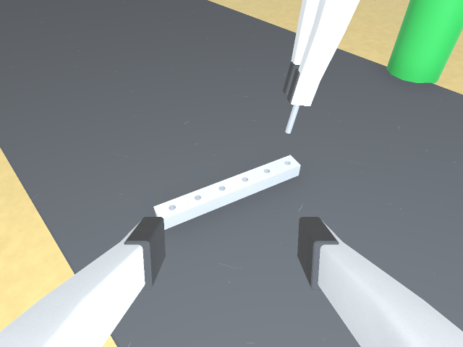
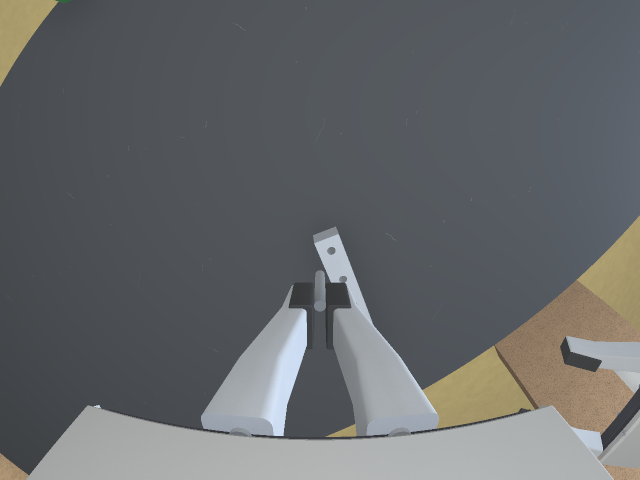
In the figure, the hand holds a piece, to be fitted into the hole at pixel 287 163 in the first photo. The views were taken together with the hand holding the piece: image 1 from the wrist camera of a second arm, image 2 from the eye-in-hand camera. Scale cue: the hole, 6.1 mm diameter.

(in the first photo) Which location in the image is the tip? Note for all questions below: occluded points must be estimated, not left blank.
(287, 132)
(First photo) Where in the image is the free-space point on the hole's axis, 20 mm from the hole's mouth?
(289, 148)
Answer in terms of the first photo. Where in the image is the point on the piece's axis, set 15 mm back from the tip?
(292, 118)
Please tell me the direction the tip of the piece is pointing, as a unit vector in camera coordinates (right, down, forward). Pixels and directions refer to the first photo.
[-0.16, 0.76, 0.63]
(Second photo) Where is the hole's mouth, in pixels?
(331, 250)
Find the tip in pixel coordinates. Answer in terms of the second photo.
(319, 274)
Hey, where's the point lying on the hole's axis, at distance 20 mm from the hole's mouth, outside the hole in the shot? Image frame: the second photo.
(334, 263)
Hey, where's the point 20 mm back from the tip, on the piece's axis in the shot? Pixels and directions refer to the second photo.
(319, 286)
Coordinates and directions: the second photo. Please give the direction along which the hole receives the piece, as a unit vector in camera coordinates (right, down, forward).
[-0.07, -0.39, 0.92]
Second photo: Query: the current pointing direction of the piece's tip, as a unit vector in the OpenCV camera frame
[0.00, -0.22, 0.98]
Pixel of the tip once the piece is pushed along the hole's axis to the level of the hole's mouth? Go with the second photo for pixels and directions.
(316, 252)
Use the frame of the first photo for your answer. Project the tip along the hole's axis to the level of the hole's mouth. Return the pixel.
(284, 156)
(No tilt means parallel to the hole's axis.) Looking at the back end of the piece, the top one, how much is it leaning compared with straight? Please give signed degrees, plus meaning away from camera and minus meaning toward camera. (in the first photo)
+7.5°
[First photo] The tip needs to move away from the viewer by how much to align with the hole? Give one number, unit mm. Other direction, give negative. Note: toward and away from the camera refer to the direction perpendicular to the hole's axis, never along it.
-9.7
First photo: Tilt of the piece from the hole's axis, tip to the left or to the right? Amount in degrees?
8.5° left
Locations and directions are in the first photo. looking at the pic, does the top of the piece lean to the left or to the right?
right
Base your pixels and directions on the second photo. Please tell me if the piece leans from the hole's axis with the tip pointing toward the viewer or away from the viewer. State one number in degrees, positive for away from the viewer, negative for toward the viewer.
11.0
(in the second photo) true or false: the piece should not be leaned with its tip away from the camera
true
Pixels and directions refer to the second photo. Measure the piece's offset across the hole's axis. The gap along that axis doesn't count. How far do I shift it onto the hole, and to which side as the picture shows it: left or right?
10.5 mm to the right
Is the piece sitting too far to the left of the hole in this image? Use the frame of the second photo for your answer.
Yes
